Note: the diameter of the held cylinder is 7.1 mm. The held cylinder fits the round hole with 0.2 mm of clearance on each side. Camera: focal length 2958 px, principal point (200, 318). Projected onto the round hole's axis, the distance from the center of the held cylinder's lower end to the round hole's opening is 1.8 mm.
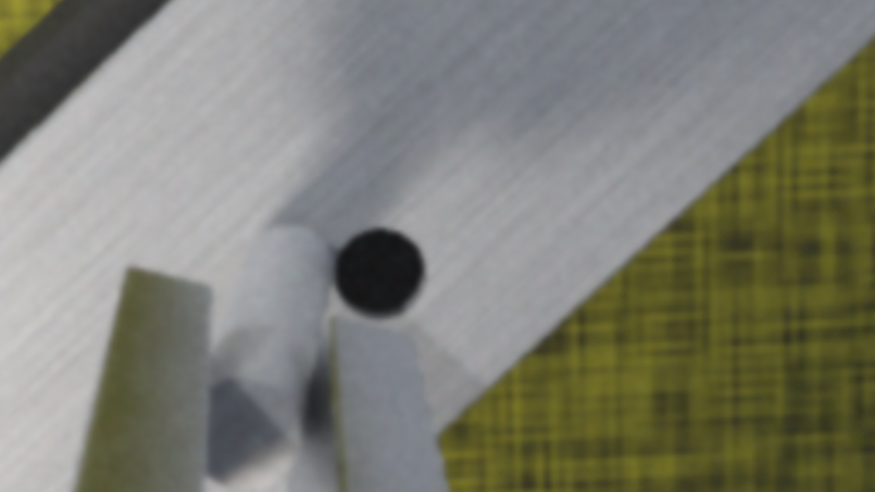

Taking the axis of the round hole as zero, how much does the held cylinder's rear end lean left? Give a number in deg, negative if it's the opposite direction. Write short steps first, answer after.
Leading end at (289, 268)
50 mm back along its center line: (247, 417)
If it were straight, that would be at (331, 435)
The difference has a component of 83.8 px left
At about 15.91 px/mm, that's 83.8 / 15.91 = 5.3 mm
Its rear end leans asin(5.3 / 50) = 6° that way, so its leading end points right
So: 6

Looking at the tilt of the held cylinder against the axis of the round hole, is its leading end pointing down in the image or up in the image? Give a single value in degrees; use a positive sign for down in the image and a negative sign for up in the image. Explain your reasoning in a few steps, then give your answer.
Leading end at (289, 268)
50 mm back along its center line: (247, 417)
If it were straight, that would be at (331, 435)
The difference has a component of 17.0 px up in the image
At about 15.39 px/mm, that's 17.0 / 15.39 = 1.1 mm
Its rear end leans asin(1.1 / 50) = 1° that way, so its leading end points down in the image
So: 1

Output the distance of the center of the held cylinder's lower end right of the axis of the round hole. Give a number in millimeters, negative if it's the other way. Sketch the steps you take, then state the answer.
Leading end at (289, 268), round hole at (380, 274)
Gap along the axis ≈ 1.8 mm
Pushed straight in, it lands at (288, 264)
Its miss has a component of 92.0 px left
Scale that way ≈ 12.49 px/mm
Offset = 92.0 / 12.49 = 7.4 mm
So: -7.4

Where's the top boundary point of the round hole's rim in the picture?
(380, 227)

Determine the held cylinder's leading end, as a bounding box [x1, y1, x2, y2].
[245, 225, 333, 312]

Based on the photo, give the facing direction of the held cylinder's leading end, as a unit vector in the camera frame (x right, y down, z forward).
[0.08, -0.20, 0.98]

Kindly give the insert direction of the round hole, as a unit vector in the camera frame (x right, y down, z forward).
[-0.02, -0.23, 0.97]

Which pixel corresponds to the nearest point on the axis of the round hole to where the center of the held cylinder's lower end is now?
(382, 278)
